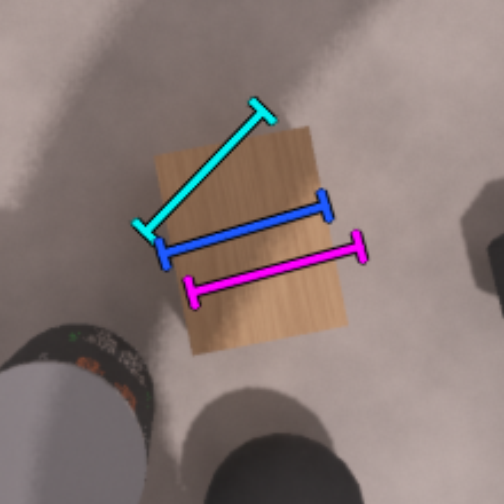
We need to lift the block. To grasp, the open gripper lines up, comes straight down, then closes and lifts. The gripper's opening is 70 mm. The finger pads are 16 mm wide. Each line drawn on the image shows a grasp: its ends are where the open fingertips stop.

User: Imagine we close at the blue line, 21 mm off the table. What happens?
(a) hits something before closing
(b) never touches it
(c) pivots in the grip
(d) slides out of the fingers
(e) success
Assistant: e
